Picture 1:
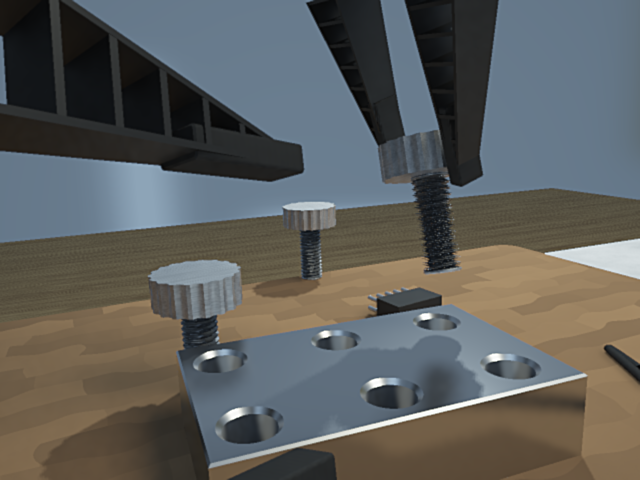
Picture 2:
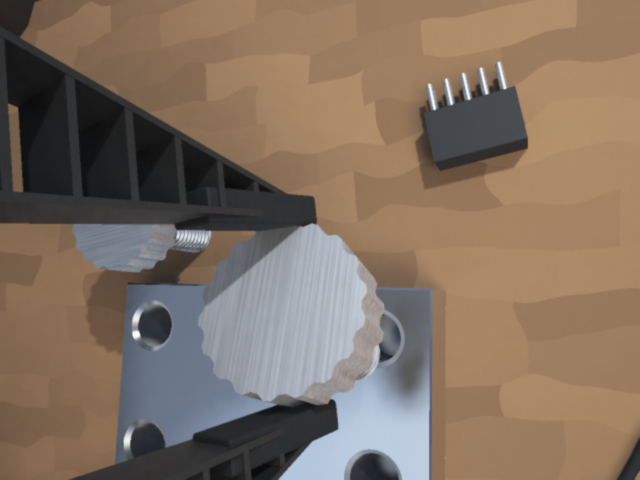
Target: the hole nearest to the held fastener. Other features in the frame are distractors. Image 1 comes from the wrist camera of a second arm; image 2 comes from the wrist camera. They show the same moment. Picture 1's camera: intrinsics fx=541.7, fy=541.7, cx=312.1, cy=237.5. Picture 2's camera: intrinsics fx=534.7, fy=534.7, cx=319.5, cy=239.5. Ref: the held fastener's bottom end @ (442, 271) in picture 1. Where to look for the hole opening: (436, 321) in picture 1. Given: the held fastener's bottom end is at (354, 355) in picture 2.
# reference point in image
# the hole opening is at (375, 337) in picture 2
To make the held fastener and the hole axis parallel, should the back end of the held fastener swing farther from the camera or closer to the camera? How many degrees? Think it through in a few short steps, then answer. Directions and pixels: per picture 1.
If it were straight, the held fastener would be seen about 74° from end-on
It's seen about 87° from end-on
Its back end leans 87 - 74 = 13° farther from the camera, so its leading end points closer to the camera
Answer: Closer, 13°
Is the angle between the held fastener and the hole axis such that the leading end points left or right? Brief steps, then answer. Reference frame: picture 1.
Leading end at (442, 271)
50 mm back along its center line: (429, 174)
If it were straight, that would be at (444, 173)
The difference has a component of 15.4 px left
At about 2.05 px/mm, that's 15.4 / 2.05 = 7.5 mm
Its back end leans asin(7.5 / 50) = 9° that way, so its leading end points right
Answer: Right
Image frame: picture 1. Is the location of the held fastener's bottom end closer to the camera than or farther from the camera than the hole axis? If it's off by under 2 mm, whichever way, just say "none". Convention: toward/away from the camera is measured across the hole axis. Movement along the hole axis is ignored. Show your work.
Picture 1: leading end at (442, 271), hole at (436, 321)
Picture 2: leading end at (354, 355), hole at (375, 337)
Let g be the gap along the axis, d the offset away from picture 1's camera, and s the offset to the right in picture 1
s ≈ 2.7 mm
In picture 1 it looks 25.2 mm out along the axis: 0.93 g + 0.36 d = 25.2
In picture 2 it looks 8.7 mm out along the axis: 0.27 g - 0.7 d - 0.66 s = 8.7
Solving: g = 28.6 mm, d = -3.9 mm
Answer: Closer
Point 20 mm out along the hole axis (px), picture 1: (437, 285)
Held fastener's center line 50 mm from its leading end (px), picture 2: (303, 322)
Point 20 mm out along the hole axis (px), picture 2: (361, 340)
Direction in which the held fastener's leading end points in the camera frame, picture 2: [0.35, 0.37, 0.86]
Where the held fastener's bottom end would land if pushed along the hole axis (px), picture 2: (375, 349)
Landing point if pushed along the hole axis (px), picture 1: (441, 324)
